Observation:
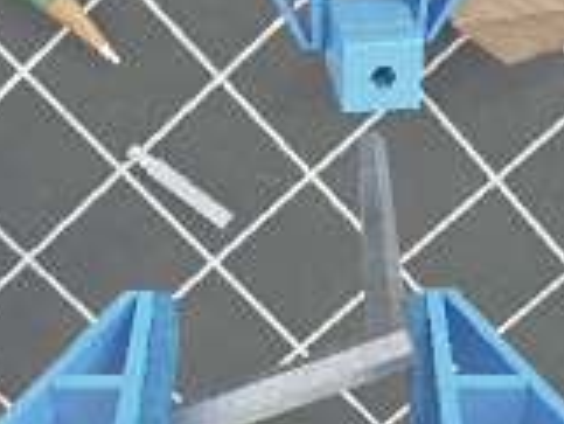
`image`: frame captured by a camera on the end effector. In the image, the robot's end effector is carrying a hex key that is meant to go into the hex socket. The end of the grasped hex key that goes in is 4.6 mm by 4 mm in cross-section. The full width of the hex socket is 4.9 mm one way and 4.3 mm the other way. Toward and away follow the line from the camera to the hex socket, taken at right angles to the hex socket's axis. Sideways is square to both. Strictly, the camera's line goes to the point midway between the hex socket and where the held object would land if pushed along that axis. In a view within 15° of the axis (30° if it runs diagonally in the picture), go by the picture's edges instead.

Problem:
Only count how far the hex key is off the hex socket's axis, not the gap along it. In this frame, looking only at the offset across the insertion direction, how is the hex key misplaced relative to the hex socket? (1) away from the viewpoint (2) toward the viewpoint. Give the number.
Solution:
2
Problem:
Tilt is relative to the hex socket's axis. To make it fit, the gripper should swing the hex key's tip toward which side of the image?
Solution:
Left
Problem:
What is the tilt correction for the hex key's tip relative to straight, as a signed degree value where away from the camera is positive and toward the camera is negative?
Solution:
-17°
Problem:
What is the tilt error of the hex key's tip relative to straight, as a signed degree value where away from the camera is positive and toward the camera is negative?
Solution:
+17°
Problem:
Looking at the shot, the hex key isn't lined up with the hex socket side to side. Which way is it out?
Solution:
Left
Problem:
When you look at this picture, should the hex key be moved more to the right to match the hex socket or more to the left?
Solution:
right
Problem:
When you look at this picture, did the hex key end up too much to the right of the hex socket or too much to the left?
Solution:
left
